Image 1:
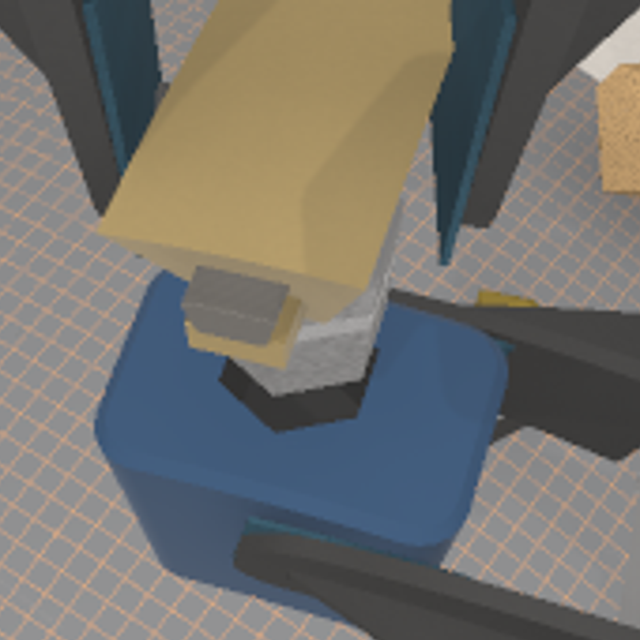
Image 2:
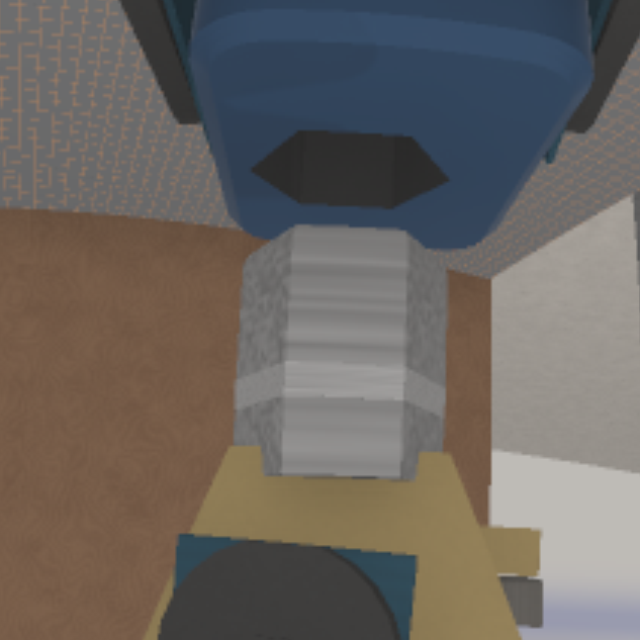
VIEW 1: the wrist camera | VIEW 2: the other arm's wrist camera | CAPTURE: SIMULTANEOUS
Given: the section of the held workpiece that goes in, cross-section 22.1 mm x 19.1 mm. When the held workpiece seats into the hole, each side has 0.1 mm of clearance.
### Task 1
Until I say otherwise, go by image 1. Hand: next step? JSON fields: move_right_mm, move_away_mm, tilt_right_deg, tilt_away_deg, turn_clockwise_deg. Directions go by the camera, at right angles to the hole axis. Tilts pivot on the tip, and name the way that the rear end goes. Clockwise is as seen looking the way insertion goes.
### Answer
{"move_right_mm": 0.0, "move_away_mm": 0.0, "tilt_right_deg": 0, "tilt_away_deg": 0, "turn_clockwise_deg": 0}
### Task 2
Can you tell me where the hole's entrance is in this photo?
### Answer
[299, 364]
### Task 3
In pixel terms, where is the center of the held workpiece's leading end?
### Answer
[299, 327]
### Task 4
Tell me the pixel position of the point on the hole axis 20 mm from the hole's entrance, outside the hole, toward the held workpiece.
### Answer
[299, 290]
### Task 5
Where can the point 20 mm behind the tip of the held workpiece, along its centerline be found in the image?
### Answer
[300, 241]
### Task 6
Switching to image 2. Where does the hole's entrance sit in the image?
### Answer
[350, 172]
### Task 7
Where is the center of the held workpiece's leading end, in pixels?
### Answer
[346, 258]
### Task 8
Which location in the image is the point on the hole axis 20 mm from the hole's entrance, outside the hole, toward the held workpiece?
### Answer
[342, 339]
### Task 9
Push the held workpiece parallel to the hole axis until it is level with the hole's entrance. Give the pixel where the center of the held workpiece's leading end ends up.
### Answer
[350, 173]
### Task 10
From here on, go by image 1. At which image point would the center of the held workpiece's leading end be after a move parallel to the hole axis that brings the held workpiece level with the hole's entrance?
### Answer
[299, 365]
